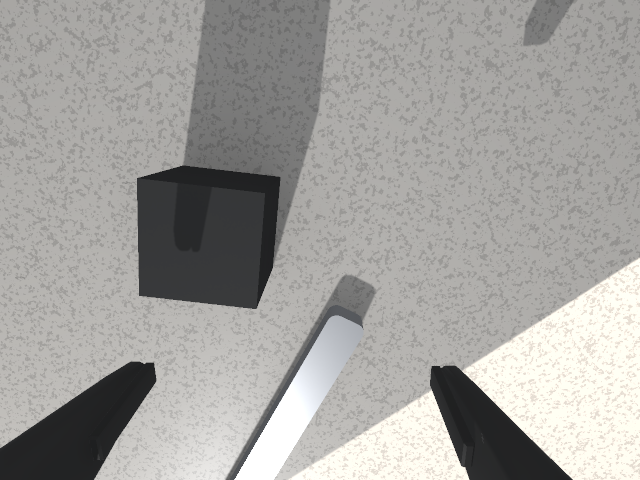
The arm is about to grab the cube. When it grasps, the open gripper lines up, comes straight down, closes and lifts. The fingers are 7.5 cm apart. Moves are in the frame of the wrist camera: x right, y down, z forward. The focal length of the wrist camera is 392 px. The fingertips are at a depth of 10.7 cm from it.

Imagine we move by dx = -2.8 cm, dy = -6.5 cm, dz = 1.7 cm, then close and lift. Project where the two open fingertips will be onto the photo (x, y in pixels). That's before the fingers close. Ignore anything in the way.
(90, 149) and (325, 149)

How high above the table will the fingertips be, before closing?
2.1 cm

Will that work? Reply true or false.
false

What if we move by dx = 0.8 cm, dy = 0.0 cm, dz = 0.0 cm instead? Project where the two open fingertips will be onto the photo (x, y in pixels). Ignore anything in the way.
(185, 370) and (459, 373)

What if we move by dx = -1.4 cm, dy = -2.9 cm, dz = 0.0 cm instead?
(106, 266) and (379, 268)

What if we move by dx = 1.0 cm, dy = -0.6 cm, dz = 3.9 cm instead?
(226, 320) and (427, 322)

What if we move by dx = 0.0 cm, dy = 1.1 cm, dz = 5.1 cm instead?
(209, 355) and (394, 358)
